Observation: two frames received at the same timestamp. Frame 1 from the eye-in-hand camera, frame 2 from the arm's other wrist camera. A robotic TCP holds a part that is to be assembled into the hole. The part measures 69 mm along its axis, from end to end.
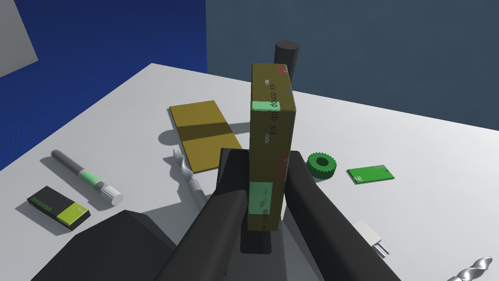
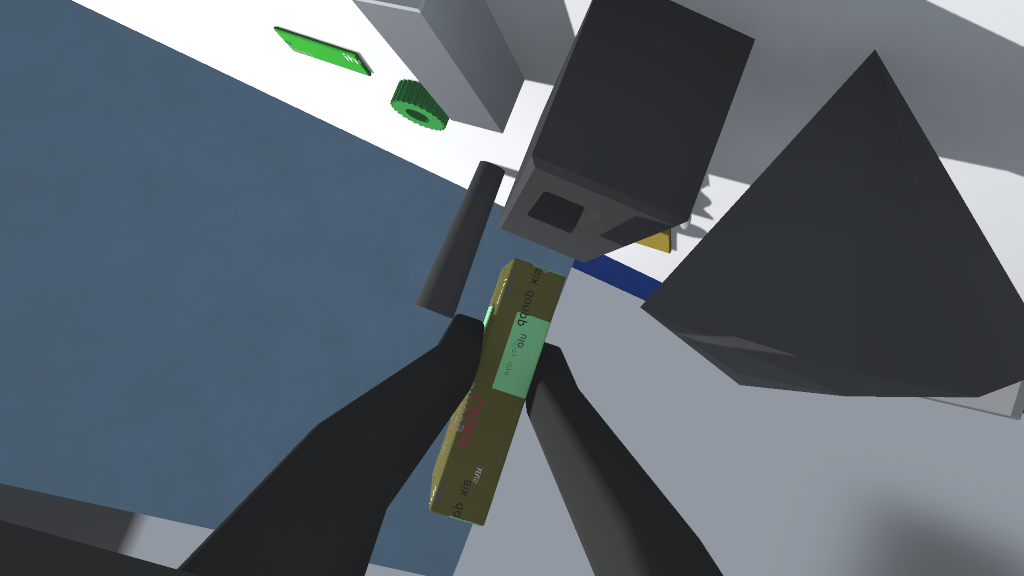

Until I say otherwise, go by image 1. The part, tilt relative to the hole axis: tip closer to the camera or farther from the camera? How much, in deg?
farther, 1°

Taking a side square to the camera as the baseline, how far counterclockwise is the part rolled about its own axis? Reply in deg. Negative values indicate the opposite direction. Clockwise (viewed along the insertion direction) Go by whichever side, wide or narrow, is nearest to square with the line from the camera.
5

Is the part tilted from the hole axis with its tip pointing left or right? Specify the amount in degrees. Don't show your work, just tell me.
right, 3°

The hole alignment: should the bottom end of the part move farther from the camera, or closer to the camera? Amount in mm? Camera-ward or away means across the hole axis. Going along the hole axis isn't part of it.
closer, 0.3 mm
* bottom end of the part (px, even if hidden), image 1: (262, 200)
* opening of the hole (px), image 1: (255, 222)
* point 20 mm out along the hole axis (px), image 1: (258, 199)
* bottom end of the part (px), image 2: (530, 271)
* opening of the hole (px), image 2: (560, 214)
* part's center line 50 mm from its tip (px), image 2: (477, 432)
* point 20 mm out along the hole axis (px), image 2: (536, 275)
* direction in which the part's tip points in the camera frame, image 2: [0.32, -0.94, 0.08]
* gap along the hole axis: 19.5 mm
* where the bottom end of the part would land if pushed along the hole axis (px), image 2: (554, 212)
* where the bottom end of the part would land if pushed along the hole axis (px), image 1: (258, 222)

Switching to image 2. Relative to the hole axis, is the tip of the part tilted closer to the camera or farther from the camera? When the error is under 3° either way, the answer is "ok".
ok

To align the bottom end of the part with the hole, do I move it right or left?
right

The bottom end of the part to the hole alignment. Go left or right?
right
